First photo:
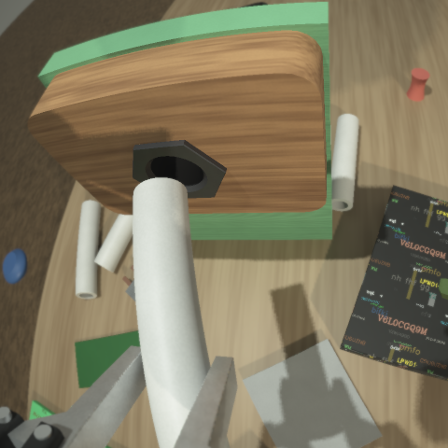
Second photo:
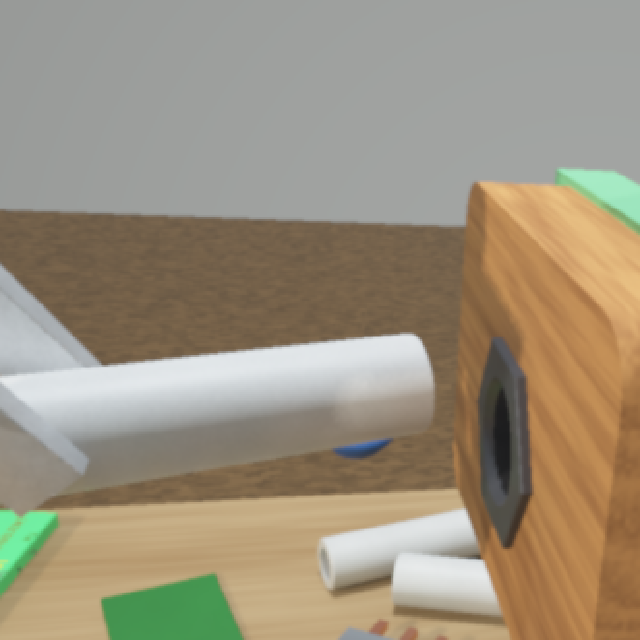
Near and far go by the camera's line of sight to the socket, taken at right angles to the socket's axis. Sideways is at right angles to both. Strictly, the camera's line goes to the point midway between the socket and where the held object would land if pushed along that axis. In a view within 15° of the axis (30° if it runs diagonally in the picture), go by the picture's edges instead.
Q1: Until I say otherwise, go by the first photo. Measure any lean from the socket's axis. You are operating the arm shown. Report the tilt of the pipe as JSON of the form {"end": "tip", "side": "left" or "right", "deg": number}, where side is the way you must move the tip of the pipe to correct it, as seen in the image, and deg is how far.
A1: {"end": "tip", "side": "right", "deg": 13}
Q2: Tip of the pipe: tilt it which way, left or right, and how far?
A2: 13° to the right
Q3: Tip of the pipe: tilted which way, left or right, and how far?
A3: 13° to the left
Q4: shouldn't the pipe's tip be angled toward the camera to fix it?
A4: yes
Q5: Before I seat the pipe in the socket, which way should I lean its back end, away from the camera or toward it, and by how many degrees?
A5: Away from the camera, by 8 degrees.
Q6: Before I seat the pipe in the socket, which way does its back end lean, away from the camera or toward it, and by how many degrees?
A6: Toward the camera, by 8 degrees.
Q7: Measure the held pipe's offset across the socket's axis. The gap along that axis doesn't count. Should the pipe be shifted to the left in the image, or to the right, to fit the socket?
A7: It should be shifted to the right.
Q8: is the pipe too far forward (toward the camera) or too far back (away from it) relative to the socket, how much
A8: too far forward, 17 mm
